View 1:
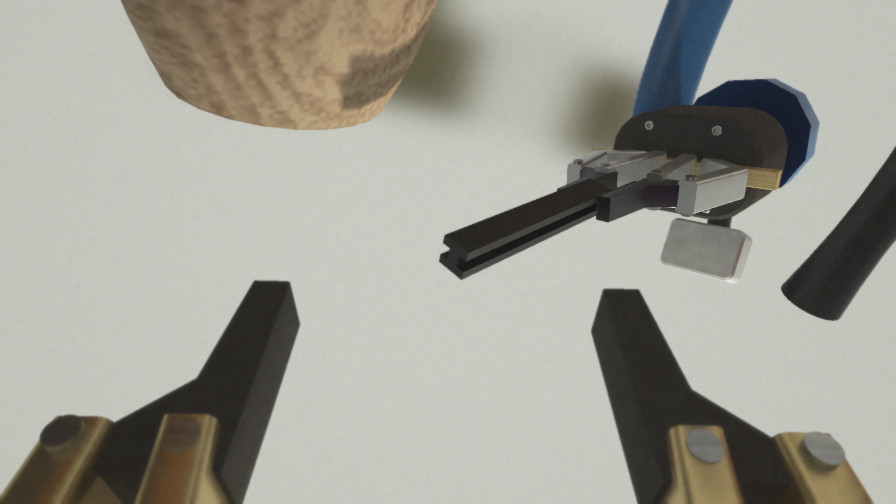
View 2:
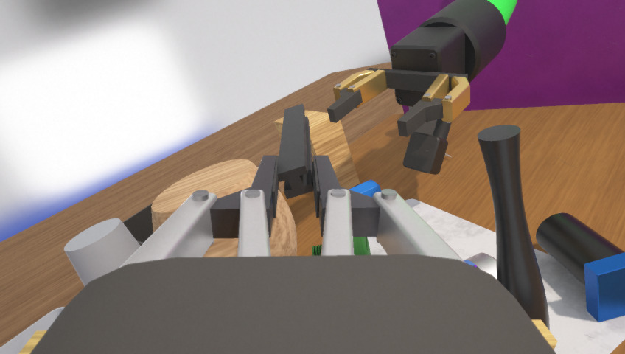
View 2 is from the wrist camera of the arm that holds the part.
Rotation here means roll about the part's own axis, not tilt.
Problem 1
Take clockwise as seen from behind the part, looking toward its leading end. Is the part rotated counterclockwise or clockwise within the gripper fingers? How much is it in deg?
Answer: Counterclockwise, 19 degrees
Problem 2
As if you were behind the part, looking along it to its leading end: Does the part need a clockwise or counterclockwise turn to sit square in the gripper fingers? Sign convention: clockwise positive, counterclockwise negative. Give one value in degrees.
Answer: 19
